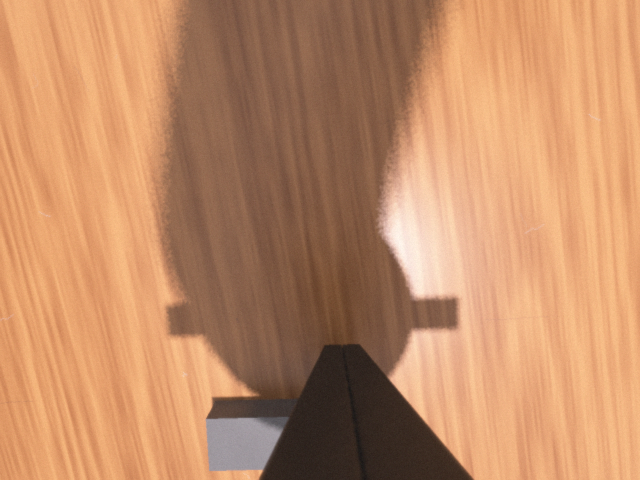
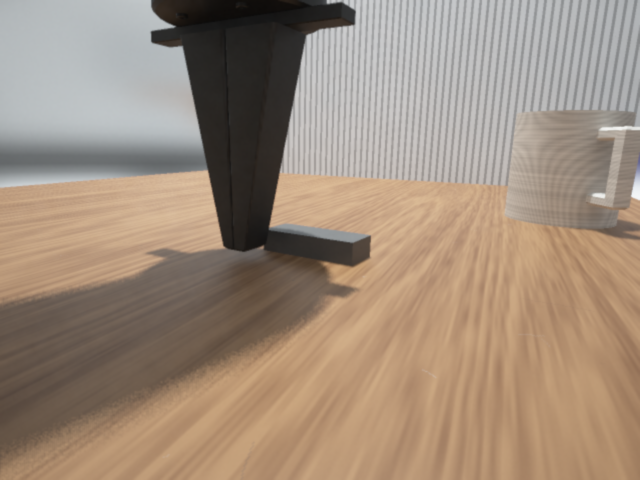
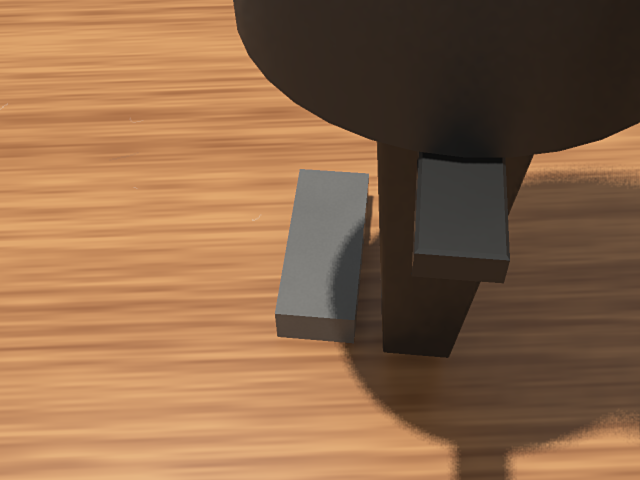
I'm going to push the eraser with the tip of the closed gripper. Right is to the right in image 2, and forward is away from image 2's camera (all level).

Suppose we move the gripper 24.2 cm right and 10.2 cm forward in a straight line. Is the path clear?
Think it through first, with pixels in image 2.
Path of the gripper's tip: (245, 247) to (594, 222)
Height above the table: 0.5 cm to 0.5 cm
After 1.0 cm, a finger hits the eraser at (276, 230).
Answer: No.
